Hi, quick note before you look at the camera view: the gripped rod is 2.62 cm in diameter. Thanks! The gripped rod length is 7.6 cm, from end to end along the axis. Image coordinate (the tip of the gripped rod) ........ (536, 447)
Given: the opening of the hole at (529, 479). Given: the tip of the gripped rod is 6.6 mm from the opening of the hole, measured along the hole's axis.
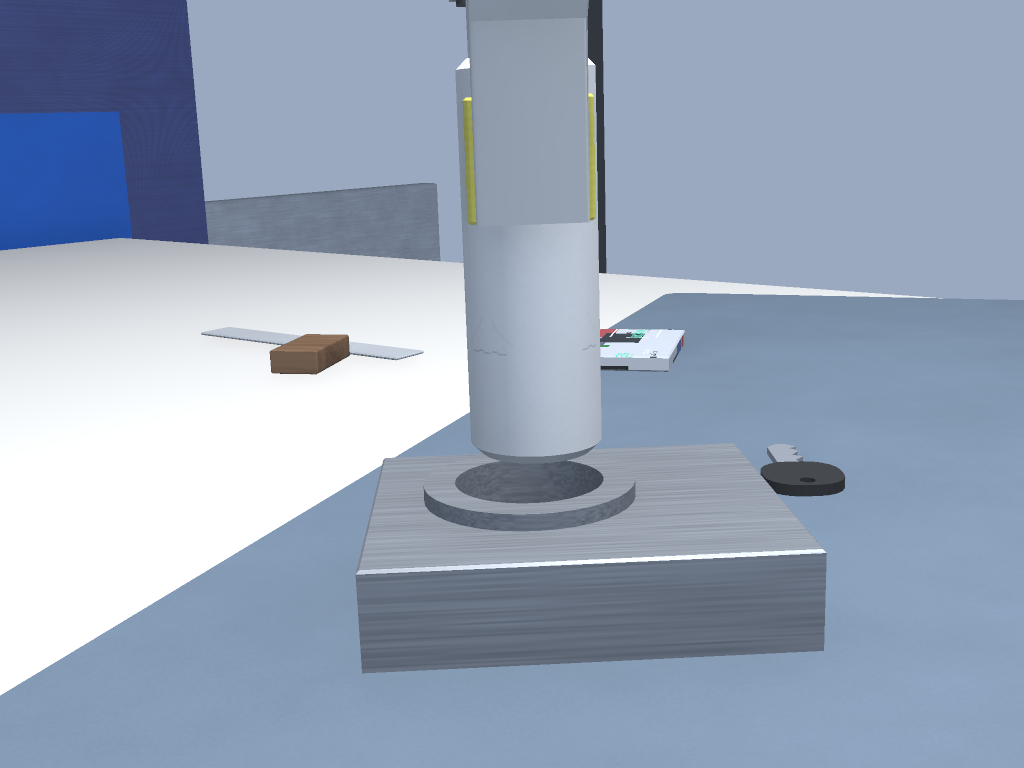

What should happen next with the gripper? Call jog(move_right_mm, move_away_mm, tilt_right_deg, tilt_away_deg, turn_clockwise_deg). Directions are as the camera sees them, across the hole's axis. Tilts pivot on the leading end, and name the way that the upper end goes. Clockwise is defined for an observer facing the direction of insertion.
jog(-1.7, -0.1, 0, 0, 0)
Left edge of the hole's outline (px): (455, 481)
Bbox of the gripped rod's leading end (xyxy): [482, 433, 591, 463]
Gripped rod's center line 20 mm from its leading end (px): (533, 349)
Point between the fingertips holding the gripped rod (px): (526, 213)
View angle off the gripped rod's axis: 73.9 degrees
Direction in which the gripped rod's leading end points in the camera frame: [0.03, 0.97, 0.22]
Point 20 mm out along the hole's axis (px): (526, 382)
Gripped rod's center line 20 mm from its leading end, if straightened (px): (533, 349)
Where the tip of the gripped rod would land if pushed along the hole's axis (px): (537, 479)
